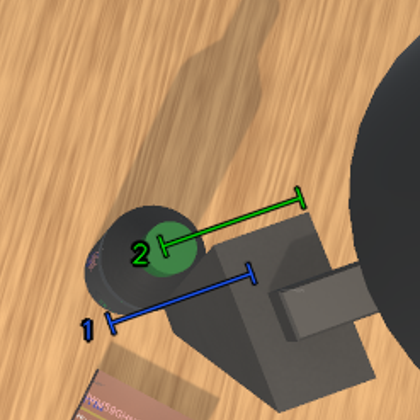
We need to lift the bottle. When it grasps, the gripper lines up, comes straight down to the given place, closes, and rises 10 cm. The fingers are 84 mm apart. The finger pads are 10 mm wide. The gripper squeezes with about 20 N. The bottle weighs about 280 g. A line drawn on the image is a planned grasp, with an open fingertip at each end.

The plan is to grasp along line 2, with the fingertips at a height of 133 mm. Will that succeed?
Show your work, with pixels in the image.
Open fingertips: [162, 246] and [300, 197]
Way in: a finger hits the bottle at [167, 250].
Answer: No.
